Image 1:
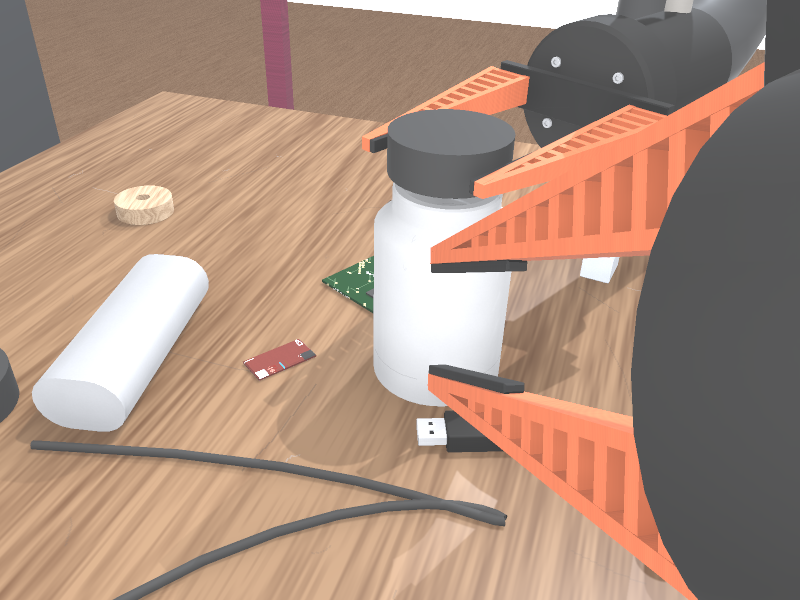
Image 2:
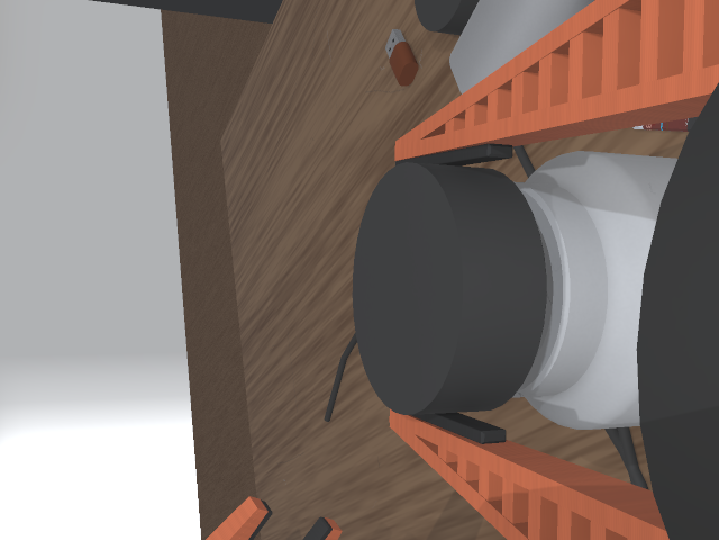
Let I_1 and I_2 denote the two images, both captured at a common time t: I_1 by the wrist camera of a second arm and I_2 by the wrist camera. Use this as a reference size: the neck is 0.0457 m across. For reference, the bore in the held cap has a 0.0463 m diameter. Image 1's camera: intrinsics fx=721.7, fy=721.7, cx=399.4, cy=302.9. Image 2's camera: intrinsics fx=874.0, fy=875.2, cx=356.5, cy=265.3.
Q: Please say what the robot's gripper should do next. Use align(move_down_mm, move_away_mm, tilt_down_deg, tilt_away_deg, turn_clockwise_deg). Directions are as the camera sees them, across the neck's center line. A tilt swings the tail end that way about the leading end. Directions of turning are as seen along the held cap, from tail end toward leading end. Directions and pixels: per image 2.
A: align(0.1, 0.2, 0, 0, 0)
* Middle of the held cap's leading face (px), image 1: (448, 172)
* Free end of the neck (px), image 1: (447, 185)
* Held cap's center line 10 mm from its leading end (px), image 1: (450, 148)
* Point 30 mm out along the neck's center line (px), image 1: (452, 115)
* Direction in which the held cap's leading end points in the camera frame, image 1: [-0.02, 0.83, 0.56]
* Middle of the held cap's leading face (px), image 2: (476, 289)
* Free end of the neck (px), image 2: (500, 289)
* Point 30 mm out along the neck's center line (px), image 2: (371, 288)
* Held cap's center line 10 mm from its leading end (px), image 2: (434, 288)
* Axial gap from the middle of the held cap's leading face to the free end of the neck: 6 mm
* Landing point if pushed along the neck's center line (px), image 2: (500, 289)
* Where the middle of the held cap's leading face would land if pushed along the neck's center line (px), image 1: (447, 185)
